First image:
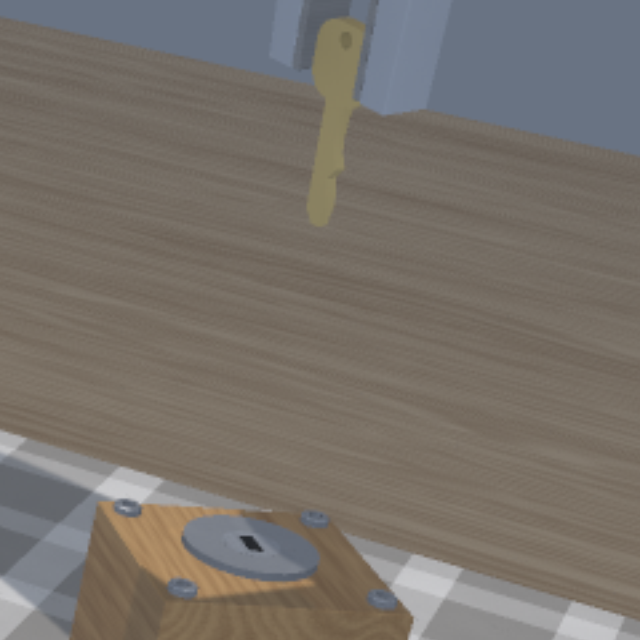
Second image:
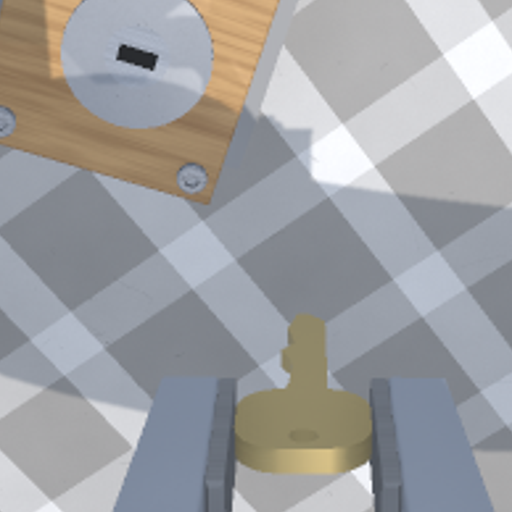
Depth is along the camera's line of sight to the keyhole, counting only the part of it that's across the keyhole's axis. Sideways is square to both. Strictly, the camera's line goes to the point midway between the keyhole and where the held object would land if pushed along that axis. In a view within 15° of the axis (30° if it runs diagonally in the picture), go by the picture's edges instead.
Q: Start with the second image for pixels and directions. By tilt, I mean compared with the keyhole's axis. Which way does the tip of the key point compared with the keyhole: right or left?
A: Right
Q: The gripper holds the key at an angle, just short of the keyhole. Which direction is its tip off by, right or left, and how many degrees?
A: Right, 4 degrees
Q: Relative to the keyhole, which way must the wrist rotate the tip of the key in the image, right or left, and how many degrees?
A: Left, 4 degrees
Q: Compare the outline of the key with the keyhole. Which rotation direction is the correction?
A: Clockwise
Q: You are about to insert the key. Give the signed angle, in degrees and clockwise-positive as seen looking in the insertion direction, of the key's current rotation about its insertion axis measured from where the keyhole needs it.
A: -19°
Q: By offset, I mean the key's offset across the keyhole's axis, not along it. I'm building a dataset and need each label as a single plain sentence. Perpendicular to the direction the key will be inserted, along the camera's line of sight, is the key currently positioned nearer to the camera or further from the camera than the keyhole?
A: It is positioned further from the camera.
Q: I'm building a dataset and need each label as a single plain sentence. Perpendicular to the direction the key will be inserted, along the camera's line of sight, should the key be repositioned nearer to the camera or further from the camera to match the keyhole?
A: It should be repositioned nearer to the camera.
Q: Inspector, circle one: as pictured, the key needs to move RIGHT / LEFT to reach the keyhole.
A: Left
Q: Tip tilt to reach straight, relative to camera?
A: 6° toward the camera.
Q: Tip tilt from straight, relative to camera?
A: 6° away from the camera.
